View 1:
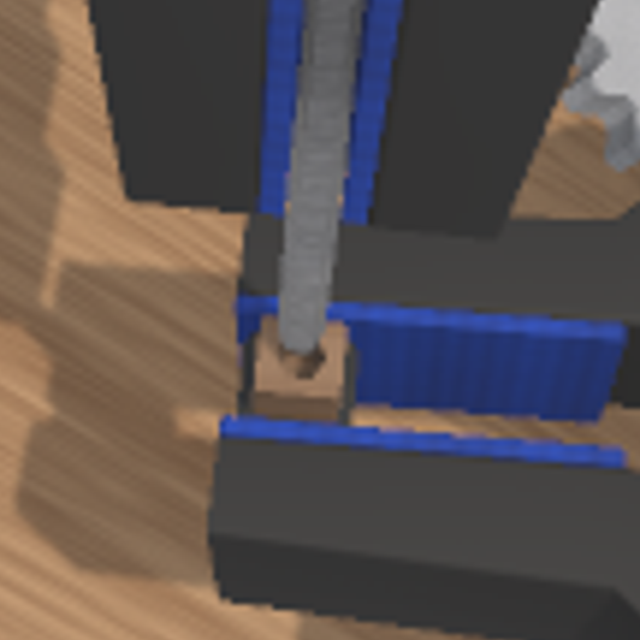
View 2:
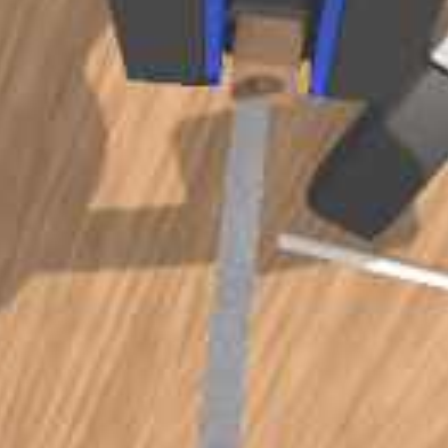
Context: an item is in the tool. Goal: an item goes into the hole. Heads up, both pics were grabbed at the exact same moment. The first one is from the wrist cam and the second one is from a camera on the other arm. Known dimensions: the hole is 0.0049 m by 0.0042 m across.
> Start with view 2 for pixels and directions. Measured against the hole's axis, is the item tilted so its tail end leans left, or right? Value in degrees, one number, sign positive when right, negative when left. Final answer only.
0
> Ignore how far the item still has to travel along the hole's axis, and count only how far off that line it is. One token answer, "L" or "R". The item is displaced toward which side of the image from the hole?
L
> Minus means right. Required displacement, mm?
-1.1 mm
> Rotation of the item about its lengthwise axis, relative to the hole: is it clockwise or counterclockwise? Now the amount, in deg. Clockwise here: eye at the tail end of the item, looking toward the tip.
Unclear from this view: probably between 6° clockwise and 24° counterclockwise. I'd look again from closer, or from another side.
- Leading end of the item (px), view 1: [300, 333]
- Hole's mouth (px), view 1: [300, 356]
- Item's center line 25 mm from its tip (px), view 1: [313, 208]
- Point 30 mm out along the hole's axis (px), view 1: [316, 207]
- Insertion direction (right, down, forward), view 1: [-0.06, 0.56, 0.83]
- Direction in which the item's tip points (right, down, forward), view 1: [-0.06, 0.56, 0.83]
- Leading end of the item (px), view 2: [252, 106]
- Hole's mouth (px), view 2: [264, 84]
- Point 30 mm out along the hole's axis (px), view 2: [237, 364]
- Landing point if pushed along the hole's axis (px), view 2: [254, 84]
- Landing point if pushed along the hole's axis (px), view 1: [299, 345]
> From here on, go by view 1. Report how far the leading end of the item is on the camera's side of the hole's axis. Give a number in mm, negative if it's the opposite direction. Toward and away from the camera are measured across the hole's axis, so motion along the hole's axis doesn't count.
-1.1
